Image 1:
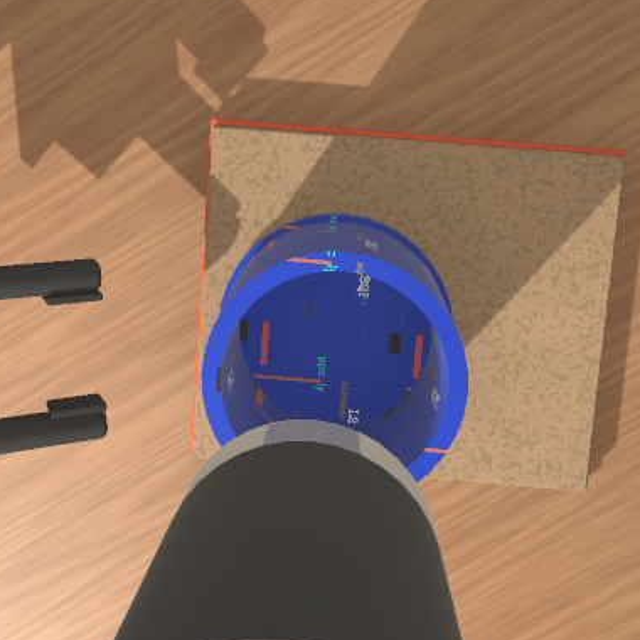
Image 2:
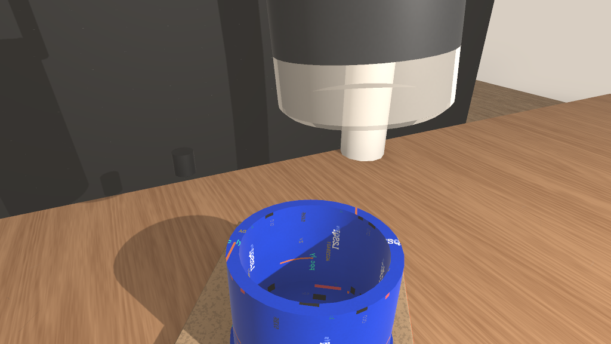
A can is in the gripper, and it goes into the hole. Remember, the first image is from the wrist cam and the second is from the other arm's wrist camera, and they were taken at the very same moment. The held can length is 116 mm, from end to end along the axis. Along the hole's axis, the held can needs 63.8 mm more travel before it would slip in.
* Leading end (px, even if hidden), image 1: (304, 546)
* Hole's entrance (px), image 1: (334, 383)
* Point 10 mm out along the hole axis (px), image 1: (333, 395)
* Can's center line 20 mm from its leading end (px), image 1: (299, 588)
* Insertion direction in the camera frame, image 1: [0.04, -0.12, 0.99]
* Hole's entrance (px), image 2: (314, 245)
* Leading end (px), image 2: (363, 102)
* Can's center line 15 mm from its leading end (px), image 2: (363, 54)
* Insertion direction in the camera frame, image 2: [-0.02, 0.89, 0.45]
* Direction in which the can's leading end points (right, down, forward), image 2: [0.08, 0.89, 0.45]
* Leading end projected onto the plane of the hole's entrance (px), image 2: (348, 256)
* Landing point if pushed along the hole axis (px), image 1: (313, 431)

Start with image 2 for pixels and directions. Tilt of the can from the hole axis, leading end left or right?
Right

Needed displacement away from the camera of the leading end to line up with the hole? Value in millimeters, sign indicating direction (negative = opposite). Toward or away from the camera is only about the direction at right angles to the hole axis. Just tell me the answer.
5.1

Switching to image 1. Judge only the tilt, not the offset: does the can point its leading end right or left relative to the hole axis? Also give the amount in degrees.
1° right
